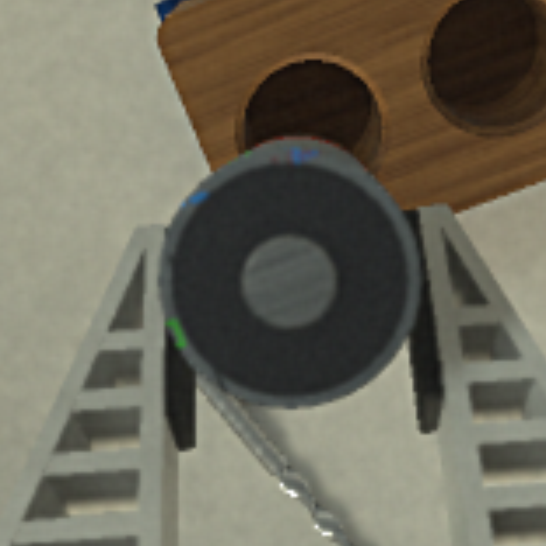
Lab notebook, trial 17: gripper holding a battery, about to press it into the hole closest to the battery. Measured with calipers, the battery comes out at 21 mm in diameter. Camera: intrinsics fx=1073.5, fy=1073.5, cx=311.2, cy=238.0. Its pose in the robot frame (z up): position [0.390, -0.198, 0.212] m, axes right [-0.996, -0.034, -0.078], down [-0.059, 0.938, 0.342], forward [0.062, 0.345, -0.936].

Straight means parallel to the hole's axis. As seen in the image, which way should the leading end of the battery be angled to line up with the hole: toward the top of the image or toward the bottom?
top
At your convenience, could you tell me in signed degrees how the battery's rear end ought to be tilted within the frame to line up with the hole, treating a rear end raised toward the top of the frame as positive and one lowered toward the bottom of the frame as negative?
-11°
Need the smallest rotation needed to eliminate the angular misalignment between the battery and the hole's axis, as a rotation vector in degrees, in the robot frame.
[-11, -3, -1]
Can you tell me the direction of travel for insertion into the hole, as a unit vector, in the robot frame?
[0.11, 0.05, -0.99]
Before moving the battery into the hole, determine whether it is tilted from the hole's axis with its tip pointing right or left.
right
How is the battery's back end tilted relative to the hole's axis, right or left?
left
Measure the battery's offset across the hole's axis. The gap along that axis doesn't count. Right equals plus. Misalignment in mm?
-3 mm
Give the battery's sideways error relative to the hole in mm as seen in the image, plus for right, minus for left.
-3 mm
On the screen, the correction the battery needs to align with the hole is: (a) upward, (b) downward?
(a) upward
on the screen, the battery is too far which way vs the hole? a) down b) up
a
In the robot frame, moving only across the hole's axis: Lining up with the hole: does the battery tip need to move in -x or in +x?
-x
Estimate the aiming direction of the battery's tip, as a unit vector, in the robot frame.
[0.07, 0.23, -0.97]
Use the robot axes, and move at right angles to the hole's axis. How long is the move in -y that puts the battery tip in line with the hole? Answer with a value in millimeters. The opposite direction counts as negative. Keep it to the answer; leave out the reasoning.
+6
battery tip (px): (300, 205)
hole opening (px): (313, 131)
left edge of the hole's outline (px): (242, 132)
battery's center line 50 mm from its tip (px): (294, 249)
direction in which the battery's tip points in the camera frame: [0.00, -0.12, 0.99]
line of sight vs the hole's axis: 12°
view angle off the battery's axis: 5°
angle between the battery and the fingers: 51°
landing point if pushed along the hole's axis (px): (296, 167)
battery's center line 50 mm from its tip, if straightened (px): (314, 341)
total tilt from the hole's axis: 11°
